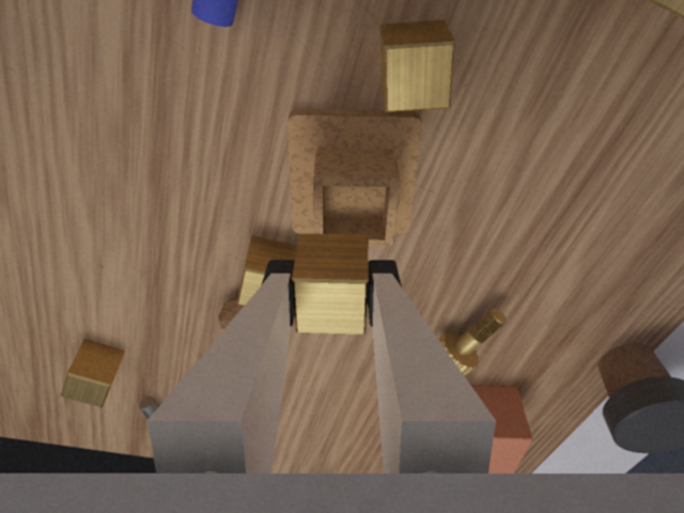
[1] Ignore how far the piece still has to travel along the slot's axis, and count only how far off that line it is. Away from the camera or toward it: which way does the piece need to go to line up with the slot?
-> away
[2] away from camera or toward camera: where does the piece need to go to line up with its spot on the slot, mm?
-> away from camera, 2 mm
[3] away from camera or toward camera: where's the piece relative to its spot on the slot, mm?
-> toward camera, 2 mm
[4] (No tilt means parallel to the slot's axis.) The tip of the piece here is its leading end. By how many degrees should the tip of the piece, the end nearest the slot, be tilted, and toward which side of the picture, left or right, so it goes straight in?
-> 2° to the left
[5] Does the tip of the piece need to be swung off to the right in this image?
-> No.
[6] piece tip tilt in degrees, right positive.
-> 2
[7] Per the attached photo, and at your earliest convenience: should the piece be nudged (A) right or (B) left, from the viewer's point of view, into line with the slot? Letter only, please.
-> A
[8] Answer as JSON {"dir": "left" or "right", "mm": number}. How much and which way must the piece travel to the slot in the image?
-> {"dir": "right", "mm": 8}
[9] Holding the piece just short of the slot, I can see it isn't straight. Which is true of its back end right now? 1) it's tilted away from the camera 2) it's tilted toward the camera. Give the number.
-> 2
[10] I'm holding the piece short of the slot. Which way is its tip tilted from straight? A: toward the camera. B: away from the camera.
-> B
